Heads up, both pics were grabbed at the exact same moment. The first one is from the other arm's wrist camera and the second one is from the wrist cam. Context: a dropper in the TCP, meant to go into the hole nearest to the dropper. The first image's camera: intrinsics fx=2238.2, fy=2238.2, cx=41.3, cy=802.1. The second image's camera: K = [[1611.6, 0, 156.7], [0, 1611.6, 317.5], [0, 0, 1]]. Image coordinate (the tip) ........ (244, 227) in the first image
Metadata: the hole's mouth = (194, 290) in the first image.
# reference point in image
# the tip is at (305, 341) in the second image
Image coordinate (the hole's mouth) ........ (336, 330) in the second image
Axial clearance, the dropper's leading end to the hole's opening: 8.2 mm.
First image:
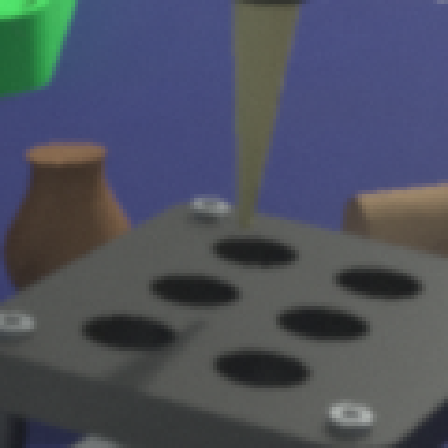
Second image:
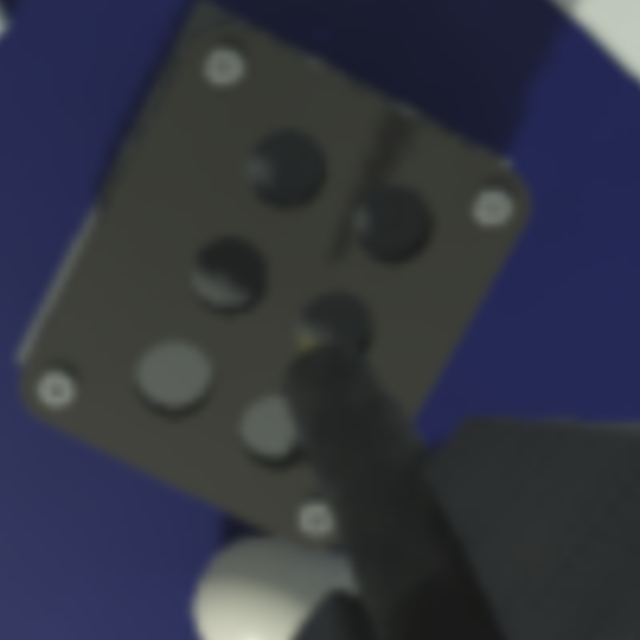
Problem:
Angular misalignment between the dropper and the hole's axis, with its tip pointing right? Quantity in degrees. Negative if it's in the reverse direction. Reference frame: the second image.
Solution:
-1
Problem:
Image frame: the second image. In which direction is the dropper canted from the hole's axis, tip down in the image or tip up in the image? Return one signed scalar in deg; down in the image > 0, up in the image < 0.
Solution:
1
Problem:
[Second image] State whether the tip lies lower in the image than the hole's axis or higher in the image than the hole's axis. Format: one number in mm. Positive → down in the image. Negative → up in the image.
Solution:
0
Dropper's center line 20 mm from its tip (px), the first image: (261, 54)
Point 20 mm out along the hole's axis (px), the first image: (212, 122)
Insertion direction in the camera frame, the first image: [-0.06, 0.83, 0.55]
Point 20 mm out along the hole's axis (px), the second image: (352, 365)
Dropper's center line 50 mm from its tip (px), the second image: (356, 438)
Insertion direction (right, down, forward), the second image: [0.00, -0.21, 0.98]
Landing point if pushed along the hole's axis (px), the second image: (299, 327)
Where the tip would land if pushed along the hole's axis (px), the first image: (237, 294)
